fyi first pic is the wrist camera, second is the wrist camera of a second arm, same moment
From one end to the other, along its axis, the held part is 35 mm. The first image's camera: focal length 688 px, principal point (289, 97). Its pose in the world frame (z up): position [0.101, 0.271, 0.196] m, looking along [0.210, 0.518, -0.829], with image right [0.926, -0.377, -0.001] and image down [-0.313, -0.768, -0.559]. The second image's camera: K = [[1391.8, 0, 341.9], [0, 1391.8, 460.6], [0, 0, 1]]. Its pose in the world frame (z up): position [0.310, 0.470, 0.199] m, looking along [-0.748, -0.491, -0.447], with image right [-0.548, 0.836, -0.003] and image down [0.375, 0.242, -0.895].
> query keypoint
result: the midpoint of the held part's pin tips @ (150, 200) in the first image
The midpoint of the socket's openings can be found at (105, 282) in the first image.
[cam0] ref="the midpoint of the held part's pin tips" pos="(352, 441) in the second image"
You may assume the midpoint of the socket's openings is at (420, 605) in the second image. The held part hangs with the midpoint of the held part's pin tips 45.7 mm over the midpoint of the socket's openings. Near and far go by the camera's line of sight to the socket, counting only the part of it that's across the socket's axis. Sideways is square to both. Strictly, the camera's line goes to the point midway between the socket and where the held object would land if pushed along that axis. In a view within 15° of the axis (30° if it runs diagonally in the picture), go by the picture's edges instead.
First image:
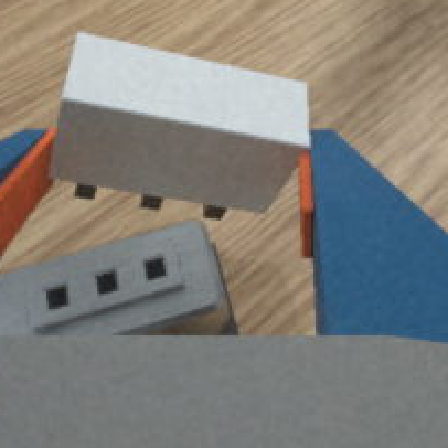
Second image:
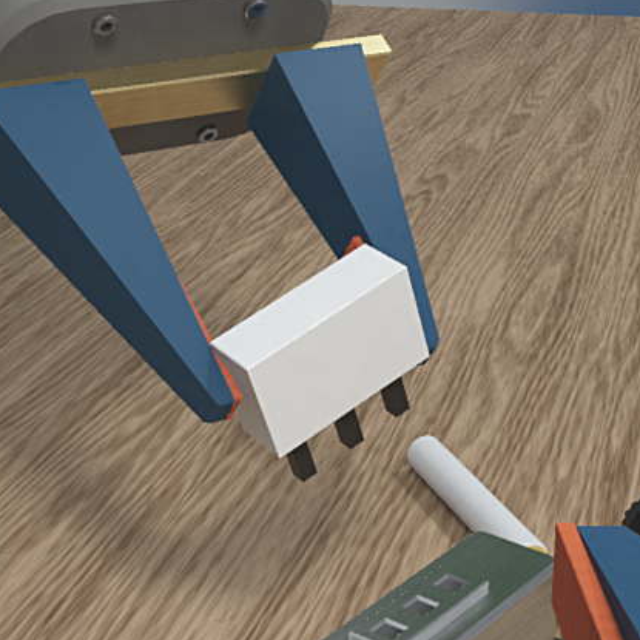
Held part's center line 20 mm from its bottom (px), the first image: (173, 143)
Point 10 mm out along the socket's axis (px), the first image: (96, 267)
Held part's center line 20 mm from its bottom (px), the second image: (327, 365)
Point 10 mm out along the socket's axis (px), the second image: (421, 566)
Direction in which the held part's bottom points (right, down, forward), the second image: [0.24, 0.72, 0.65]
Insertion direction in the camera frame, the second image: [0.00, 0.89, 0.45]
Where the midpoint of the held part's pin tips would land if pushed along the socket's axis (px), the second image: (352, 631)
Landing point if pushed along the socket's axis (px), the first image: (181, 282)

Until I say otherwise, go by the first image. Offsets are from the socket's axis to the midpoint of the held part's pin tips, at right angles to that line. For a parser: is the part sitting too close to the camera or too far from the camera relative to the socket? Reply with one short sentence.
It is too close to the camera.

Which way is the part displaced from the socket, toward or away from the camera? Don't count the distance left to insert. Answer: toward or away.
toward

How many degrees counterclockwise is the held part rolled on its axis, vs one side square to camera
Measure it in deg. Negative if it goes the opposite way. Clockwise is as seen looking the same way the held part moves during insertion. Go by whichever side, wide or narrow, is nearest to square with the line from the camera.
13

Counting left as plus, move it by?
16 mm

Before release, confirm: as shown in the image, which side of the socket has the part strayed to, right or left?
Right

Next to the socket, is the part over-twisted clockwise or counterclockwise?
clockwise

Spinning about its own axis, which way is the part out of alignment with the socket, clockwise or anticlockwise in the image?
It's out clockwise.

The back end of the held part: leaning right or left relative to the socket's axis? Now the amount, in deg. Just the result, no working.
20 degrees right
